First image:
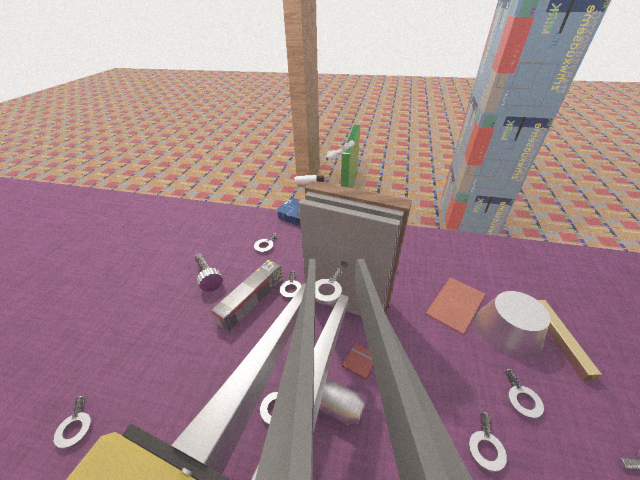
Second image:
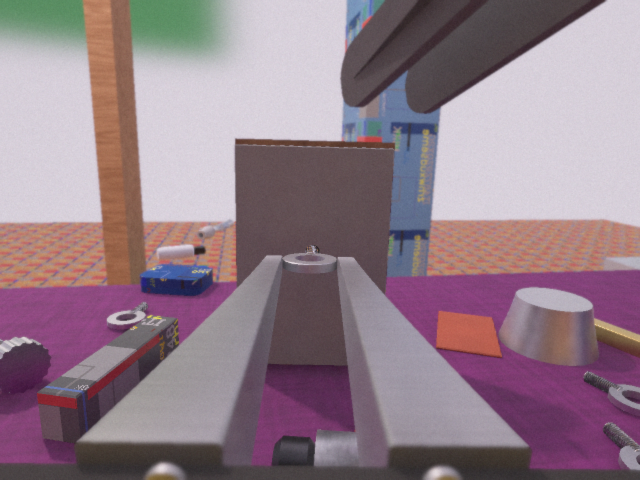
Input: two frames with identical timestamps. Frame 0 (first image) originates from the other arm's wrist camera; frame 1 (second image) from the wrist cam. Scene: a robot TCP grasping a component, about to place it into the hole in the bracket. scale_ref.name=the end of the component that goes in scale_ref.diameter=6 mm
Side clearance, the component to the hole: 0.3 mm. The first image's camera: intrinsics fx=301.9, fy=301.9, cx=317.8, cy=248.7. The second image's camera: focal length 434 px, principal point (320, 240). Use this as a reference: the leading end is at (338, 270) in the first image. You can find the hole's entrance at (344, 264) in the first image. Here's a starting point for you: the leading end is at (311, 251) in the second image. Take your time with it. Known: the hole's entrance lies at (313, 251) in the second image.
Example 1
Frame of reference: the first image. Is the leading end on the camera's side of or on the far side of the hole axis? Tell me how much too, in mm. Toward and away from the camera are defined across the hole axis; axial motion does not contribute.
Camera's side, 2.7 mm

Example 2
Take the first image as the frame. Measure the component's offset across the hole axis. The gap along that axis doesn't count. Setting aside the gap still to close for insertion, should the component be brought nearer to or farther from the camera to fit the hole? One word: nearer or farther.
farther

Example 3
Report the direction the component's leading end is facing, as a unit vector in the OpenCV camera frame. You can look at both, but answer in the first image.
[0.42, -0.57, 0.71]

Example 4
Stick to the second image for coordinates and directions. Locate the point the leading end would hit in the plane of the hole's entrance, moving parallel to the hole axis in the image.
(312, 245)

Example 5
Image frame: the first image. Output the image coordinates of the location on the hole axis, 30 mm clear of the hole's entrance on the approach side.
(330, 290)

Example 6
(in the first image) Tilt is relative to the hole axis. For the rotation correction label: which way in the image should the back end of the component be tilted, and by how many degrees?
Right, 1.8°

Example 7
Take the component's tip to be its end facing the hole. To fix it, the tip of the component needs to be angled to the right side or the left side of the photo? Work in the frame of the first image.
It needs to be angled to the left side.

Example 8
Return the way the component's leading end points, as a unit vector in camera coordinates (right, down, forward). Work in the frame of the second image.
[0.01, -0.17, 0.99]

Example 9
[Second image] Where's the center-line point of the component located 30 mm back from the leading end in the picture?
(309, 265)

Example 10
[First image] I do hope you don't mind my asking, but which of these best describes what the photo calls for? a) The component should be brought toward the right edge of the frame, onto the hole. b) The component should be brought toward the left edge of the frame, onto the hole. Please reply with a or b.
a

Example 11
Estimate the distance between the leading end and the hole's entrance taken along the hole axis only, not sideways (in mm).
11.2 mm

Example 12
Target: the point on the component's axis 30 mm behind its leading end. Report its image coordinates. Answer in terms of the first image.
(323, 296)

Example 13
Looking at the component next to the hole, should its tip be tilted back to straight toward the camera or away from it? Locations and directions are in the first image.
Its tip should be tilted back toward the camera.

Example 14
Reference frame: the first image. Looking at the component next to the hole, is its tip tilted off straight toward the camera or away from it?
Its tip is tilted off away from the camera.

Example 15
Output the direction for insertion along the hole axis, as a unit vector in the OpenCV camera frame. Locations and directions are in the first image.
[0.40, -0.62, 0.68]

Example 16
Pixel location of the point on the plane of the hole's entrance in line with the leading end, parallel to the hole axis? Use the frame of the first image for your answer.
(343, 261)

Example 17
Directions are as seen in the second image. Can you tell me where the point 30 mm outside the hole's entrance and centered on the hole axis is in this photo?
(312, 269)
